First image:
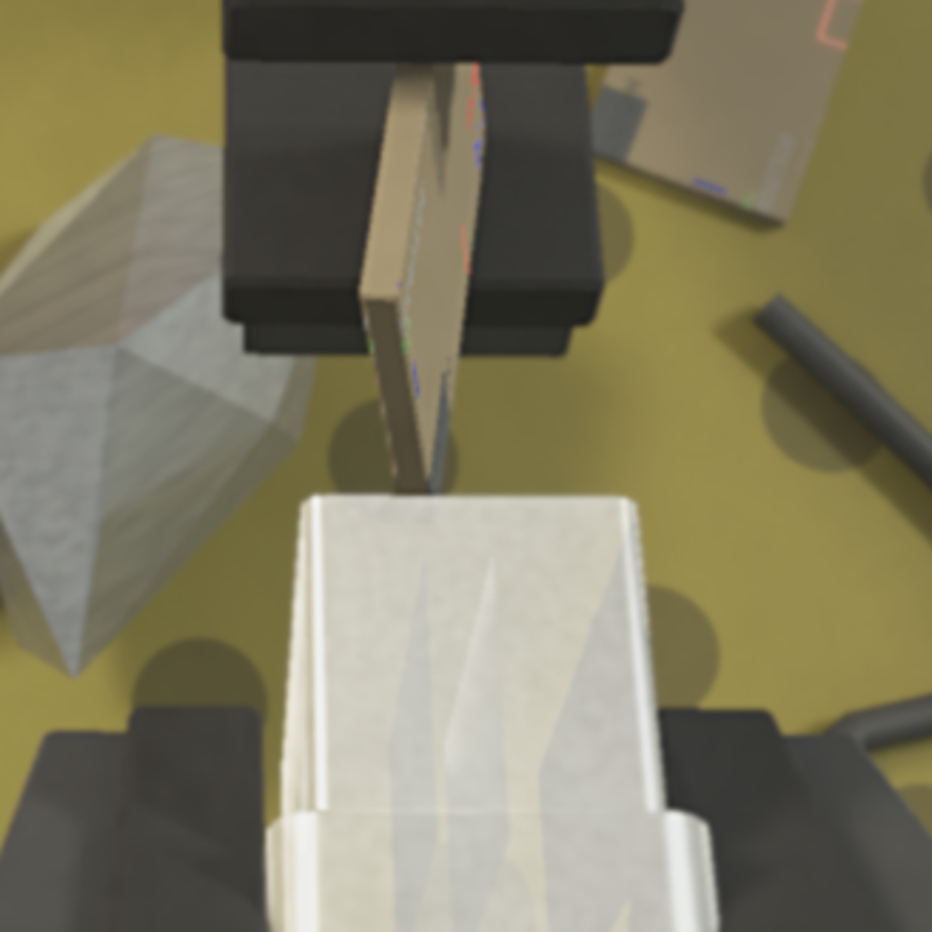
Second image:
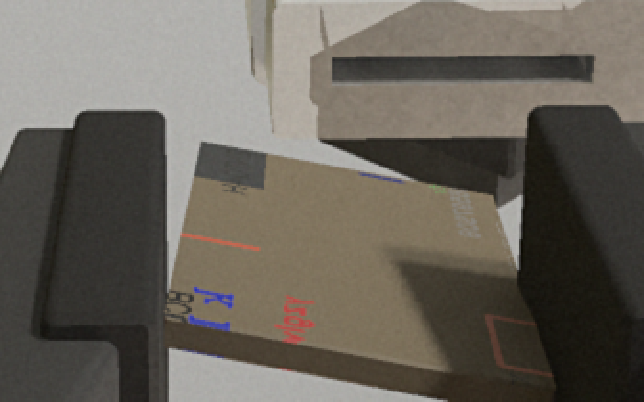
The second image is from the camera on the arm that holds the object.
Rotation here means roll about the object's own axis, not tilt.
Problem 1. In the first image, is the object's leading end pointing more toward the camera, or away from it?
toward

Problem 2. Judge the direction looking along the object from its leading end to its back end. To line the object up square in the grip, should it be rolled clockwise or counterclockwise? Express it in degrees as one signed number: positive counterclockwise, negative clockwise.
-10

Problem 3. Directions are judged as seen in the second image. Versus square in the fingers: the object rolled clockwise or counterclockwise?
clockwise

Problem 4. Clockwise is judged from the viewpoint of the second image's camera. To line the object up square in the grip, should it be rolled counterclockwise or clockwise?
counterclockwise
